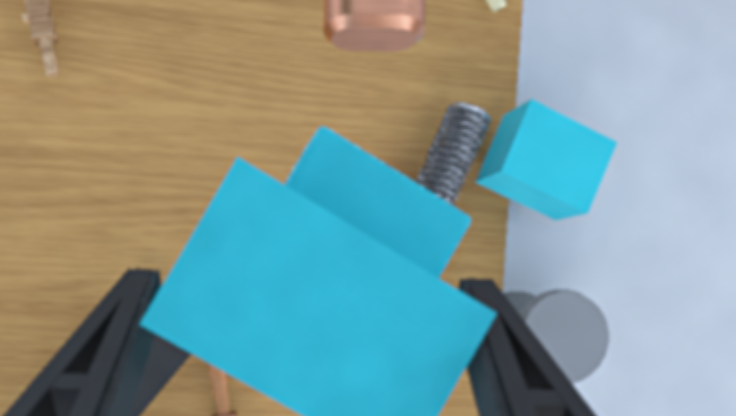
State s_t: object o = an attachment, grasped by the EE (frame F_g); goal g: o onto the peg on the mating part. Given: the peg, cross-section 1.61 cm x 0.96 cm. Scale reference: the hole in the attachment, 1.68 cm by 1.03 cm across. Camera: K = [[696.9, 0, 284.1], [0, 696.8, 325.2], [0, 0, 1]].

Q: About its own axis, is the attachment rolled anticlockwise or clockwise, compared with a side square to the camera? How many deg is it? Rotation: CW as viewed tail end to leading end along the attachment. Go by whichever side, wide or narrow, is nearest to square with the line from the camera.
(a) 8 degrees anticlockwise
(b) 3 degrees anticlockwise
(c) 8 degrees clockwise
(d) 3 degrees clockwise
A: c
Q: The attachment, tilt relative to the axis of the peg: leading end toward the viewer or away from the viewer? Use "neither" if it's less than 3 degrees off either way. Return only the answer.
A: neither
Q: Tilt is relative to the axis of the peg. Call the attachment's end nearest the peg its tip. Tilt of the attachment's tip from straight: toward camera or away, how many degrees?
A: Toward, 2°
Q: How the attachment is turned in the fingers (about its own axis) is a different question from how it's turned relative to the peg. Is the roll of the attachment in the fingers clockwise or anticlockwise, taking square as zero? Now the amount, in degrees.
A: 9 degrees clockwise
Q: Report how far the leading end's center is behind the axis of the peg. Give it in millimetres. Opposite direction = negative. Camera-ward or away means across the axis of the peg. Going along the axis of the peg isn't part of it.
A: +1.0
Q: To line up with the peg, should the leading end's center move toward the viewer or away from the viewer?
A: Toward
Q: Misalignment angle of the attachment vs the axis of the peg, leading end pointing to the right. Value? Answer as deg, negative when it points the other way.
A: +28
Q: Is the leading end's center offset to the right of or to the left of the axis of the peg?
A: Right
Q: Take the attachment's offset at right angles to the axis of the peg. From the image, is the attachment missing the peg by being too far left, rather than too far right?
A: No
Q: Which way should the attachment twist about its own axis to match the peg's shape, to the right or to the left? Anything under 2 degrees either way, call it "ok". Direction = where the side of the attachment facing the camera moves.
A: Left
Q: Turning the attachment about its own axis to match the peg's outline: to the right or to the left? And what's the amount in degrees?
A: 11 degrees left
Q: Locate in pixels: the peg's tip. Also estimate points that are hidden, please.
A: (373,39)
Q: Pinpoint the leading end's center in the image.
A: (382,183)
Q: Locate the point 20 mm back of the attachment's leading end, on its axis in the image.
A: (318,294)
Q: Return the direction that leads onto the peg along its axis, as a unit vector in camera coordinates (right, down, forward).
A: [0.04, -0.99, 0.14]
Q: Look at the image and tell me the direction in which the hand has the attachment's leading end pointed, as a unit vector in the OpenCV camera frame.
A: [0.50, -0.87, 0.02]
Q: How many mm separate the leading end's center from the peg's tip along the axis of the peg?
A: 23.3 mm
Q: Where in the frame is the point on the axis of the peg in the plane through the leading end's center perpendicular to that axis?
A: (370,181)
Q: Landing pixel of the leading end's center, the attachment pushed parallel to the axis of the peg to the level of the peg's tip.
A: (384,42)
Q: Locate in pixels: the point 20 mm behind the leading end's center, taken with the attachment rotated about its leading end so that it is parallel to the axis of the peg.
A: (380,310)
